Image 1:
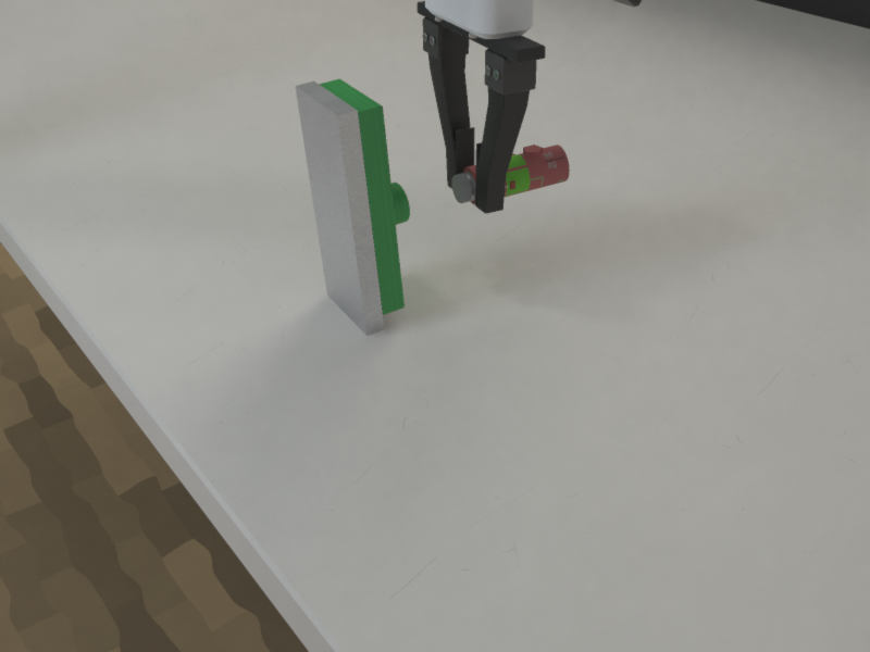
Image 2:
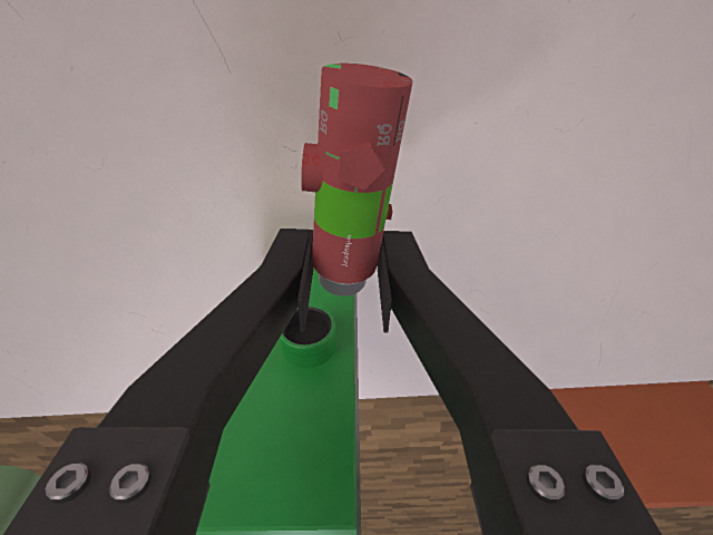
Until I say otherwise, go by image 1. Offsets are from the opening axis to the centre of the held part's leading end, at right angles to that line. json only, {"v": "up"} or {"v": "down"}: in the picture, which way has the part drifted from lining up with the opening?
{"v": "down"}
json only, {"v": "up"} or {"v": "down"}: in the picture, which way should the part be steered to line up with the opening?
{"v": "up"}
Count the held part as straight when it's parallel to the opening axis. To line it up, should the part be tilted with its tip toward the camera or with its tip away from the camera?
Tilt it 5° with its tip toward the camera.
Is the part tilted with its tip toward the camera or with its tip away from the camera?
It's tilted 5° with its tip away from the camera.
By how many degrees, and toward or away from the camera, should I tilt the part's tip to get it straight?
5 degrees, toward the camera.
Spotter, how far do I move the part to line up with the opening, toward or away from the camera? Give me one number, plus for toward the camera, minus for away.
-14 mm
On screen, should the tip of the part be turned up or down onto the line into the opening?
down
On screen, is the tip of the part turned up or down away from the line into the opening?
up
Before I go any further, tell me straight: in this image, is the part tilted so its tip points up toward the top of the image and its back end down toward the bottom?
Yes
